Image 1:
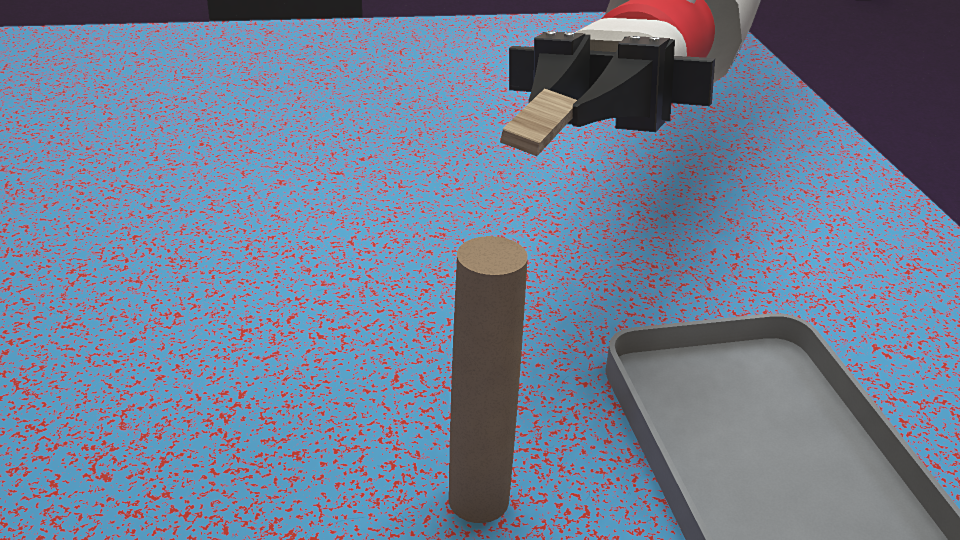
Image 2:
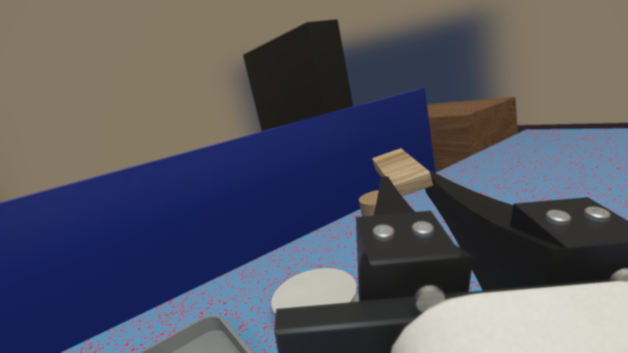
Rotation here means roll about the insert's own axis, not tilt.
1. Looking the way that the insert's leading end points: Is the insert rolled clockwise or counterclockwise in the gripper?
counterclockwise
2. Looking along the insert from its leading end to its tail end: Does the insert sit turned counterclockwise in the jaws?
no
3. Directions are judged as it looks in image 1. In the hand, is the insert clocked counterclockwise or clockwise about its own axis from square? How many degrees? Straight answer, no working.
15 deg clockwise
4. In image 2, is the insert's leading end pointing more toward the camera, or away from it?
away
